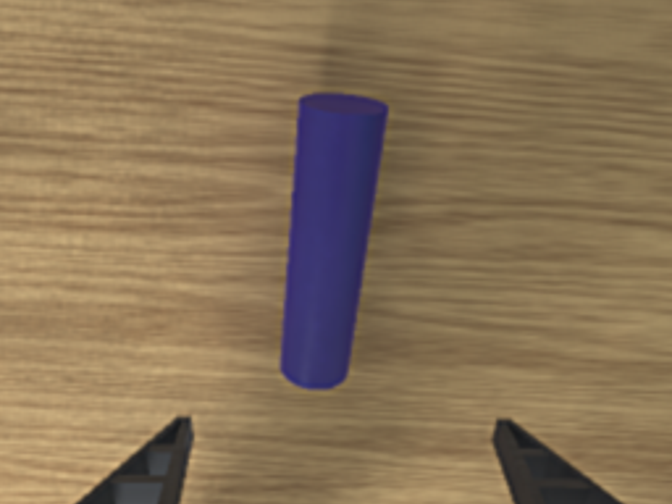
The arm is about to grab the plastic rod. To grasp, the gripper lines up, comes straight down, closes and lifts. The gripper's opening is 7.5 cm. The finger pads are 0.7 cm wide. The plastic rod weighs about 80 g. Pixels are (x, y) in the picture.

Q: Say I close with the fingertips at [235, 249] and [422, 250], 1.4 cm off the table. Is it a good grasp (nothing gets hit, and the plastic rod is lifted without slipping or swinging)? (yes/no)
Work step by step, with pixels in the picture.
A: Way in: clear.
The fingers overlap it by 1.8 cm from their tips.
Width at the pads: 3.1 cm
Once gripped, the pads press on it head-on.
Weight: about 80 g
Center of mass: [327, 252], 0.0 cm horizontally from the middle of where it's gripped
The pads can hold that.
Answer: yes
